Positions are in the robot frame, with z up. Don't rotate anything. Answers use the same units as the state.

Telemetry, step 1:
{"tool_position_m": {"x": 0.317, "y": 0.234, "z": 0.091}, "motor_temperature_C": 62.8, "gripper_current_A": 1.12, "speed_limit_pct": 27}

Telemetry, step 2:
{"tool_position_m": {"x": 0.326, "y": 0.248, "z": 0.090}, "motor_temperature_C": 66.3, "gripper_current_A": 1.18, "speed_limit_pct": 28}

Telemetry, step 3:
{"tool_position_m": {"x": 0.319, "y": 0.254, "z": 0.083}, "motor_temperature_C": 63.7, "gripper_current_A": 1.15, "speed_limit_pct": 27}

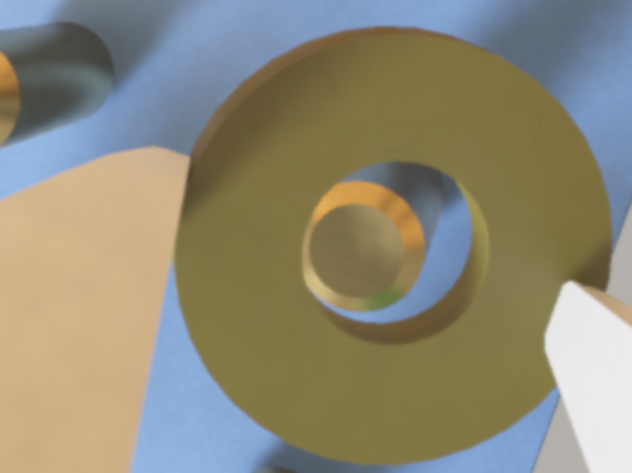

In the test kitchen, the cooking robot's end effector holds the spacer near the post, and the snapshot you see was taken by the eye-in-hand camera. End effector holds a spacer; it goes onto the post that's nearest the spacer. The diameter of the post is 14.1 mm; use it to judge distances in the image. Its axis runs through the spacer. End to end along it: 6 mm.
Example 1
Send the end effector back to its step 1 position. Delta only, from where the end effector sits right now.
{"x": -0.002, "y": -0.020, "z": 0.008}
